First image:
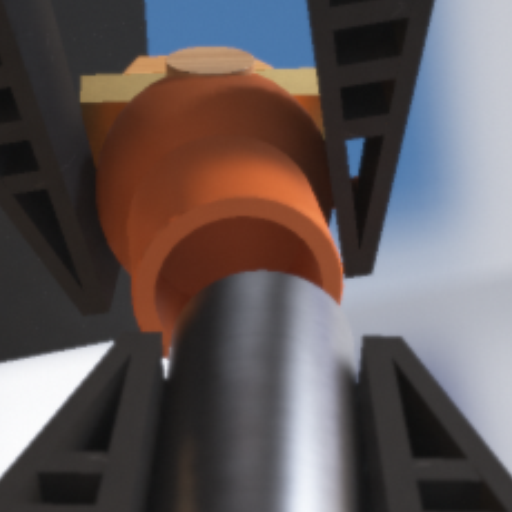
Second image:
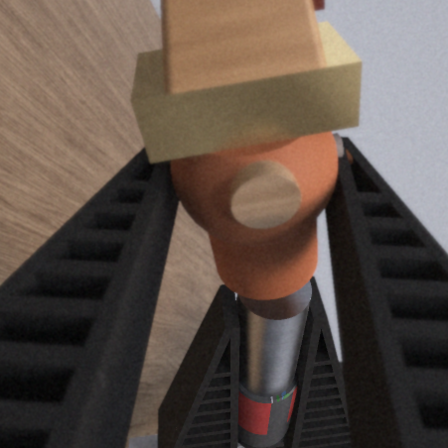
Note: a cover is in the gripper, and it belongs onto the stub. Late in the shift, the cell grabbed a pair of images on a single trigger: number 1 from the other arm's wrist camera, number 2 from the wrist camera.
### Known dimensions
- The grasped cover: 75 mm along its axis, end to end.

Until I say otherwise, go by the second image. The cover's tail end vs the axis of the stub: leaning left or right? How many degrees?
8 degrees left
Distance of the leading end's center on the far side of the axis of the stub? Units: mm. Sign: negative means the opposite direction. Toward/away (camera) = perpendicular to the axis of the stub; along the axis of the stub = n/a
0
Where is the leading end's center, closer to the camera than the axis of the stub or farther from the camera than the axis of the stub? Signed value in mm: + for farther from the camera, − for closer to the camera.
0
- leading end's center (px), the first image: [239, 294]
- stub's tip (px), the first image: [261, 350]
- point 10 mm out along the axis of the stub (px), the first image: [262, 305]
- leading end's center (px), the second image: [266, 257]
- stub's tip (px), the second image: [274, 286]
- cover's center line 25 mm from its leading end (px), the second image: [256, 186]
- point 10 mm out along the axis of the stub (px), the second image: [276, 264]
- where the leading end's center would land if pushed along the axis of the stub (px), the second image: [263, 286]
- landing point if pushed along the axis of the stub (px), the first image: [236, 352]
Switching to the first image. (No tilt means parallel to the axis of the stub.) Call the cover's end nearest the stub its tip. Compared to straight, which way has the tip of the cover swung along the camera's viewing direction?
Toward the camera
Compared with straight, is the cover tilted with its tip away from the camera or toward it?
It's tilted with its tip toward the camera.
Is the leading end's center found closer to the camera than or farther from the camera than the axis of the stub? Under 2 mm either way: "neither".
neither
